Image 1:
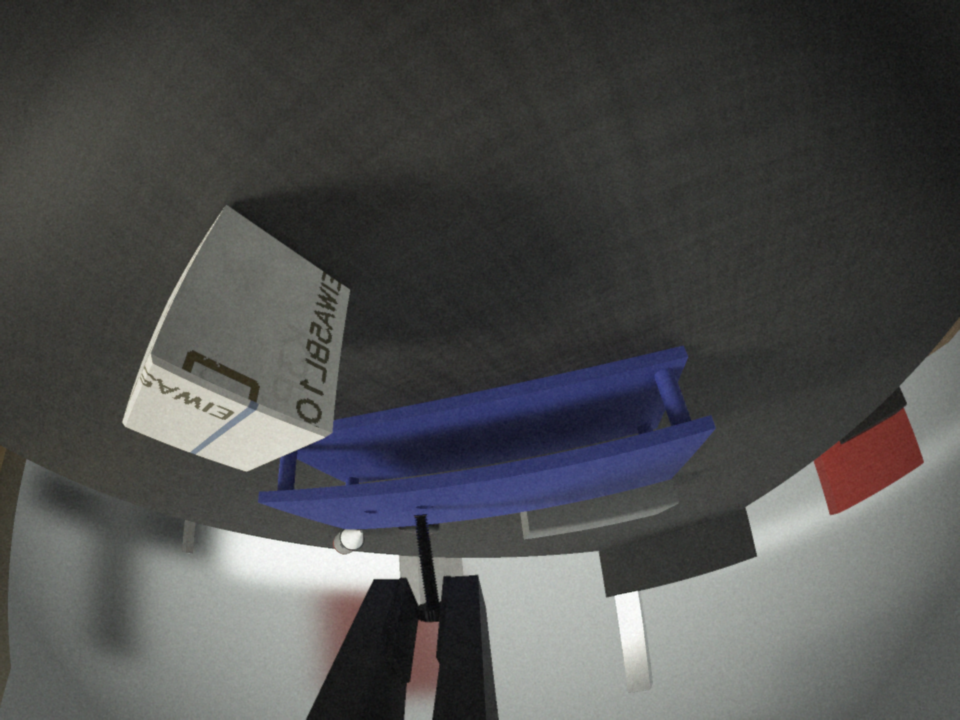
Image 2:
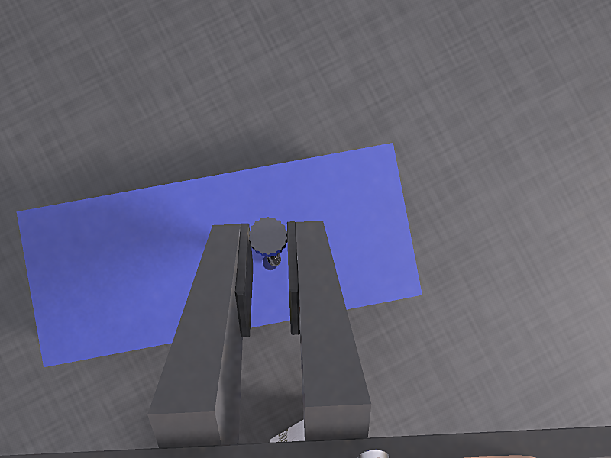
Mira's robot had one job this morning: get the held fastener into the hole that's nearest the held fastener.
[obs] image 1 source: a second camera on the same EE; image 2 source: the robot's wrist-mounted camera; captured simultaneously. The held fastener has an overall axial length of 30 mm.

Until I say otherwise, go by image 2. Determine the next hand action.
Swing the held fastener's tail end 14° down in the image, pivoting on its tip. Move the held fastener 1.4 mm left and 0.8 mm down in the image. Then guide it straight in.
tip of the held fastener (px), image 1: (420, 514)
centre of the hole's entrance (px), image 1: (424, 507)
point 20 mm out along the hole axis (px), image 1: (429, 580)
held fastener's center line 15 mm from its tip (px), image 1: (427, 567)
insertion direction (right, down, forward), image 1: [-0.10, -0.83, 0.54]
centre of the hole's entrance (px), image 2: (270, 262)
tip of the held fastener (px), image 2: (274, 260)
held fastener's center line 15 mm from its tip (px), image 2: (271, 248)
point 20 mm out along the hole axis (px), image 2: (266, 264)
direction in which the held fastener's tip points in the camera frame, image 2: [0.00, 0.26, 0.97]
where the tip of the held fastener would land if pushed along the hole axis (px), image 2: (274, 259)
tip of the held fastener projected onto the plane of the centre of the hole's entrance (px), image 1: (420, 508)
